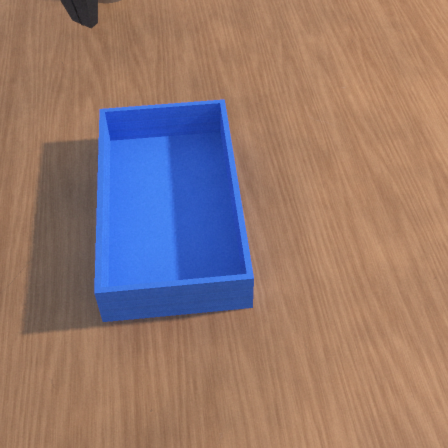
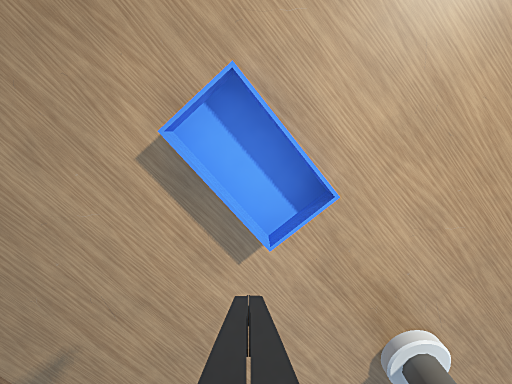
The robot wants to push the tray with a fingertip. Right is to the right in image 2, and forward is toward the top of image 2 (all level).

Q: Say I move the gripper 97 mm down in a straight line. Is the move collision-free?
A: Yes.
